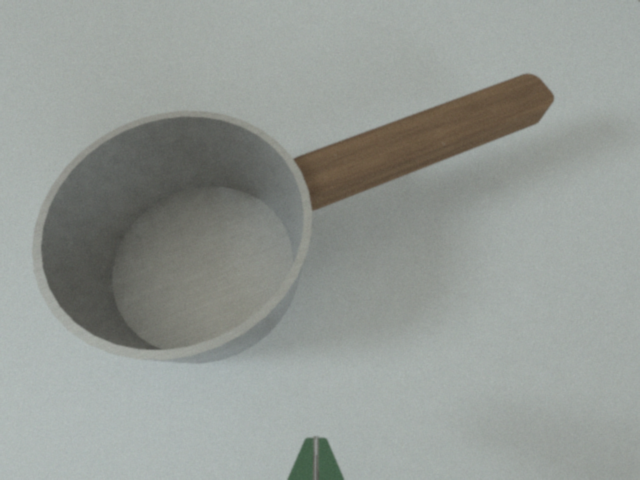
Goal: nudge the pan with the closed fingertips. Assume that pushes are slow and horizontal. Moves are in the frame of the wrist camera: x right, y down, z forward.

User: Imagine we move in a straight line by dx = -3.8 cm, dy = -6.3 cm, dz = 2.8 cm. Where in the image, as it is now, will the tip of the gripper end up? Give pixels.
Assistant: [225, 262]

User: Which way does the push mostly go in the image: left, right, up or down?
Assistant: up

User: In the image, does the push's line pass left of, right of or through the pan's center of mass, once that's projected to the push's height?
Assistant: Through it

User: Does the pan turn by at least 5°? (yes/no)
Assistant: no
